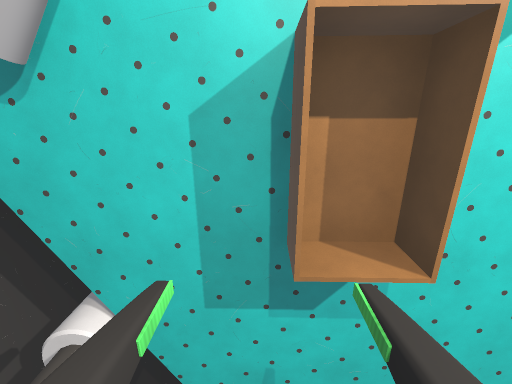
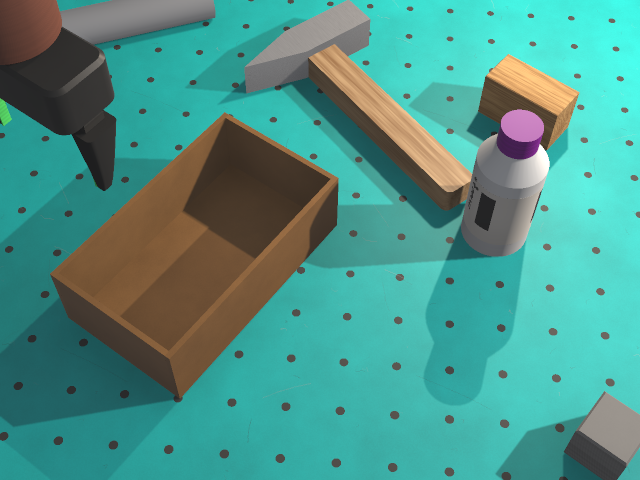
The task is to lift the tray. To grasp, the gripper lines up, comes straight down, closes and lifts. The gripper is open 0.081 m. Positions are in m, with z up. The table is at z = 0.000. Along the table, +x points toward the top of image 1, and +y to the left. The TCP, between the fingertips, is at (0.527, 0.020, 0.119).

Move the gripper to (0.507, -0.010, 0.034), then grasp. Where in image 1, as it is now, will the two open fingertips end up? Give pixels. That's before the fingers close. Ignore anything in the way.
(248, 237) and (350, 238)

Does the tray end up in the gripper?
Yes

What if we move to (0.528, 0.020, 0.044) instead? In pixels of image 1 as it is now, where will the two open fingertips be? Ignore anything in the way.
(208, 217) and (317, 218)

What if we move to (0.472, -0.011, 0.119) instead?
(242, 376) and (400, 380)
